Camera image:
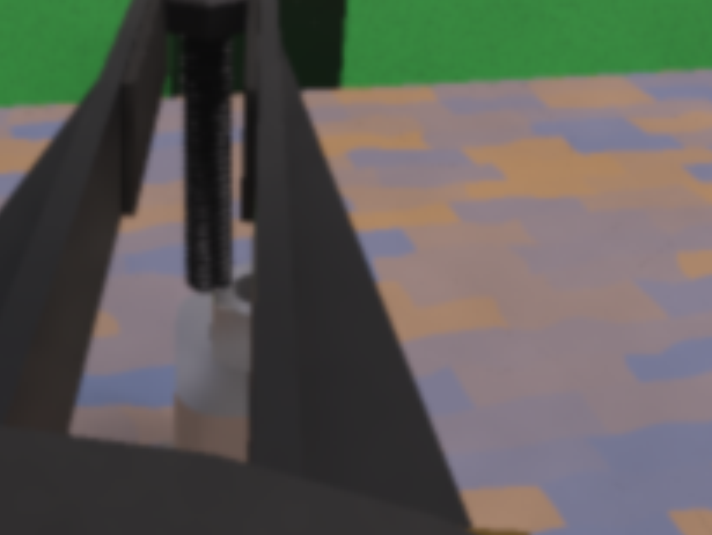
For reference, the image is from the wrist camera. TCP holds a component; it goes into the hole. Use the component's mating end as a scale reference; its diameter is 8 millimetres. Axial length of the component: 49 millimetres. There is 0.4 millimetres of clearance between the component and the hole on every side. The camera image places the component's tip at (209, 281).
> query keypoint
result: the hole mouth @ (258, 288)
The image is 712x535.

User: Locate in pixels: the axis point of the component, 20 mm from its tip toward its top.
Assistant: (208, 167)
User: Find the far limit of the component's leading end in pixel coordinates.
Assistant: (210, 269)
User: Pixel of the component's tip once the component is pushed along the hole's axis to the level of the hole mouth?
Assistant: (208, 291)
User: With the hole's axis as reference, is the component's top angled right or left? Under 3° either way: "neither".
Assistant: neither
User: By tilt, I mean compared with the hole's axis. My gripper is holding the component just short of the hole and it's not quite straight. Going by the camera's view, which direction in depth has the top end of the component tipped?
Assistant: Away from the camera
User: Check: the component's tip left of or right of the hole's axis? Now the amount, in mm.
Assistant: 8.0 mm left
